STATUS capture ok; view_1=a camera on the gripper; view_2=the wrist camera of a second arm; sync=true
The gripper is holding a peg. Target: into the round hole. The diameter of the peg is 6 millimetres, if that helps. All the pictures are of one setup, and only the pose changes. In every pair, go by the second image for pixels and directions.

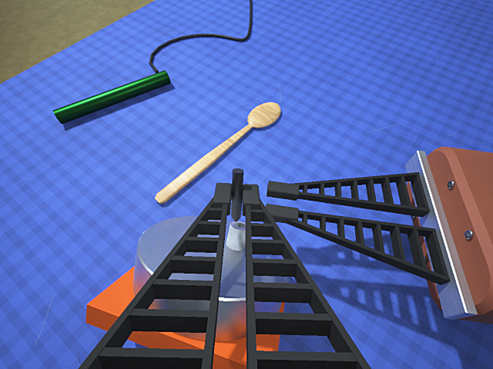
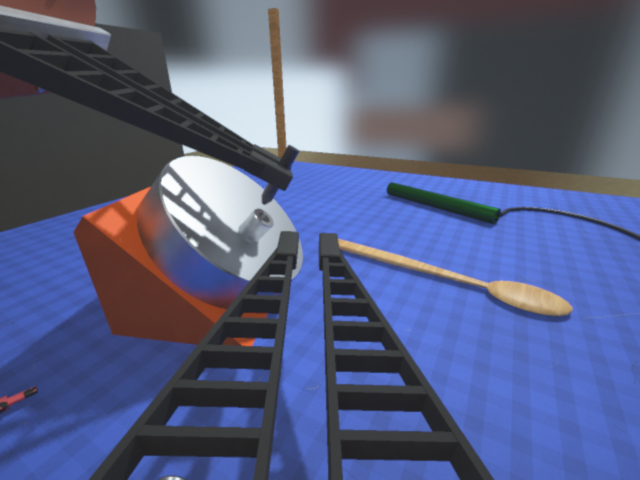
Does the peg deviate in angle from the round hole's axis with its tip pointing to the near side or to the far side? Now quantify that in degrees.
6.2 deg to the near side
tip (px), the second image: [263, 203]
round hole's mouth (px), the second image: [264, 217]
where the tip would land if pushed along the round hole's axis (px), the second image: [258, 208]

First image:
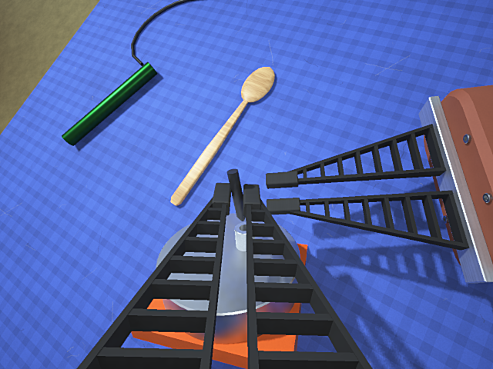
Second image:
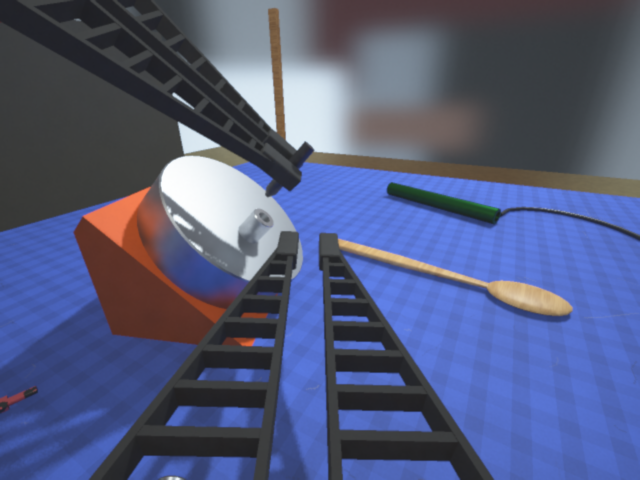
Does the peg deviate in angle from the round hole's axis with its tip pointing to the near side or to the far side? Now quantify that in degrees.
6.1 deg to the near side
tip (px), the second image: [266, 196]
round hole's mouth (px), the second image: [264, 217]
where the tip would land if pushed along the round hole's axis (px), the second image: [254, 209]

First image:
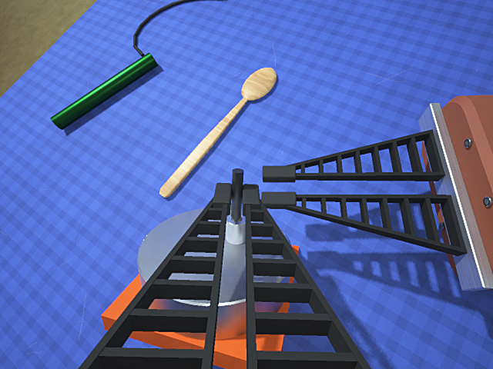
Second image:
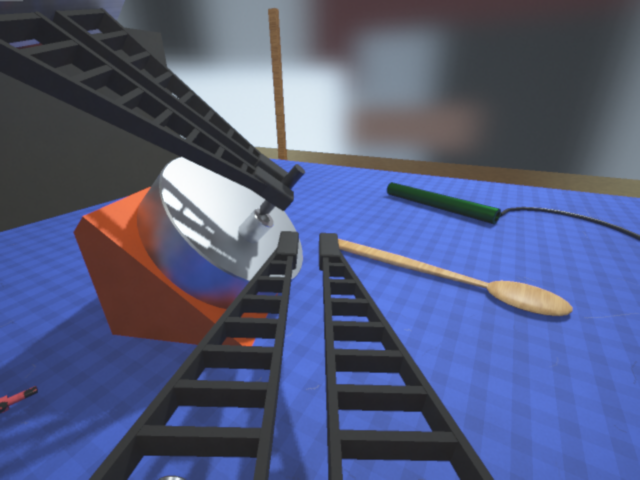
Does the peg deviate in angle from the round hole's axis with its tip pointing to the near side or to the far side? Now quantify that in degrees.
1.4 deg to the far side
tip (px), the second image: [261, 214]
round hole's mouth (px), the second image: [264, 217]
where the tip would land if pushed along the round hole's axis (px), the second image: [260, 214]

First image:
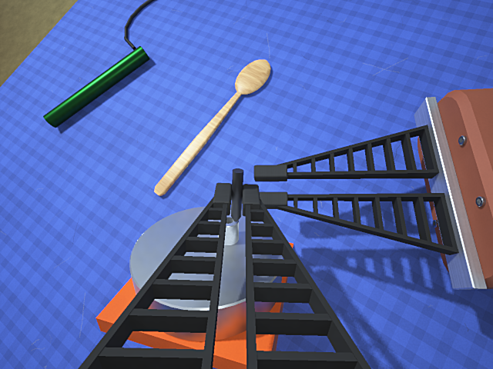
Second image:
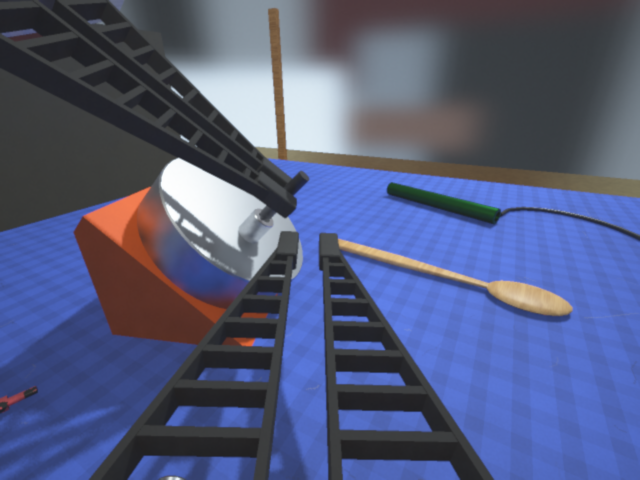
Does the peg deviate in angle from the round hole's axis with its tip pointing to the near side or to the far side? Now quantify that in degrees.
1.8 deg to the far side
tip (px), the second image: [261, 219]
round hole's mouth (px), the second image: [264, 217]
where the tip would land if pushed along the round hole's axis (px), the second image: [260, 220]

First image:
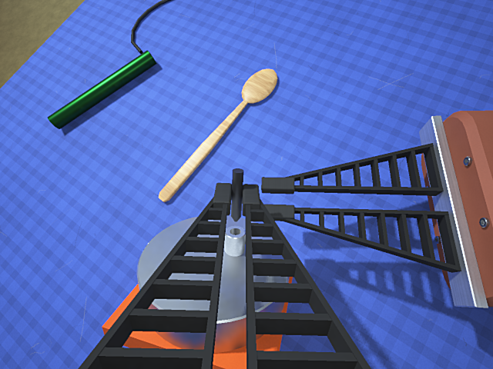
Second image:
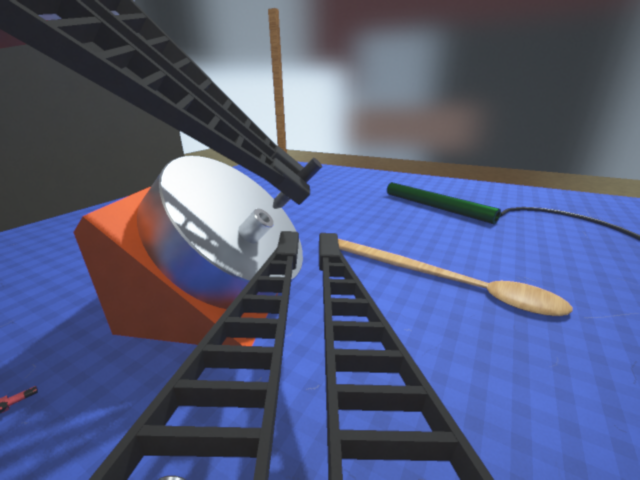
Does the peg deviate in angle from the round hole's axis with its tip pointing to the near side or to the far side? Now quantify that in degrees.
0.0 deg
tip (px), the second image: [274, 207]
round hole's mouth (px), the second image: [264, 217]
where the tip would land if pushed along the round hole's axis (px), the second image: [264, 217]

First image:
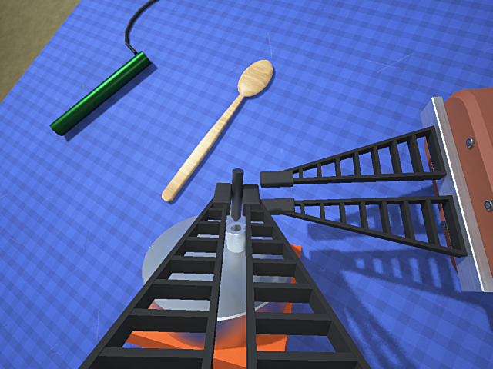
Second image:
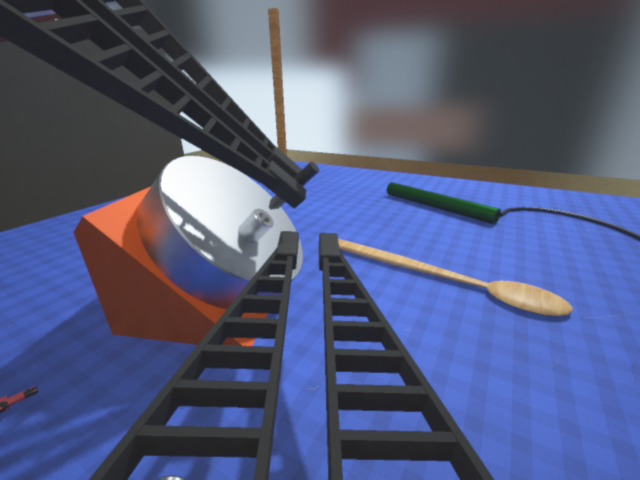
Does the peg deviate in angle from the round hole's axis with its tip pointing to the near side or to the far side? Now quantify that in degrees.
3.5 deg to the far side
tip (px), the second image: [270, 208]
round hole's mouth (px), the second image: [264, 217]
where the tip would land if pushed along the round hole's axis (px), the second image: [262, 216]
